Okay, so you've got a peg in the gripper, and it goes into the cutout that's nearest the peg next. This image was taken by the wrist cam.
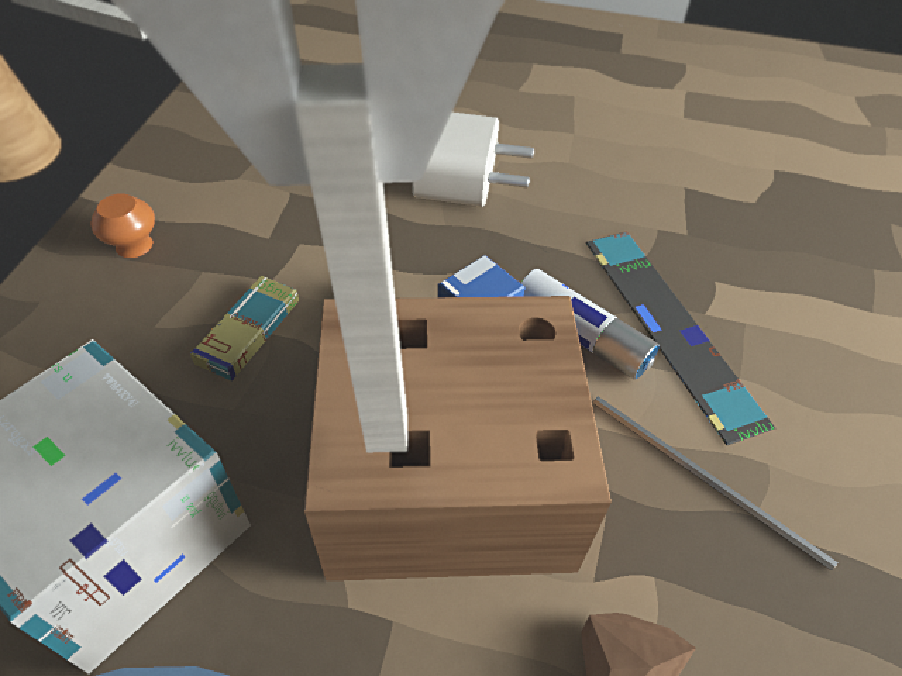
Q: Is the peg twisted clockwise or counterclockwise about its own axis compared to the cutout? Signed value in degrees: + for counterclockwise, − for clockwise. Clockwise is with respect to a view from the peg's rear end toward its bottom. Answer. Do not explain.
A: 0
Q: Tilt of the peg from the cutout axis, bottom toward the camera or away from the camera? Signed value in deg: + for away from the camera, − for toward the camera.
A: 0
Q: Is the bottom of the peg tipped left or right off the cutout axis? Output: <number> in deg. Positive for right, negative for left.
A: 2
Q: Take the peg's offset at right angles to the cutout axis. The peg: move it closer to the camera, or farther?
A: Farther
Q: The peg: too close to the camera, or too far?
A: Too close
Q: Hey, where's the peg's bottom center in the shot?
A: (387, 434)
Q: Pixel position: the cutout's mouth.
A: (409, 448)
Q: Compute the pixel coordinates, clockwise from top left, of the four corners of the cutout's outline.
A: (389, 431), (429, 430), (430, 466), (388, 467)
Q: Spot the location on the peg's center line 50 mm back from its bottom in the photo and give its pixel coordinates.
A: (363, 281)
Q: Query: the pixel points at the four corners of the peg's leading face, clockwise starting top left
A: (368, 418), (407, 417), (407, 451), (367, 453)
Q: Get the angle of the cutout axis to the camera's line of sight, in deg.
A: 29 deg
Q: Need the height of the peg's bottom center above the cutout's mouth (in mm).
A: 10.8 mm
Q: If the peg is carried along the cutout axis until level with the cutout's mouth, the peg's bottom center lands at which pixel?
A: (389, 458)
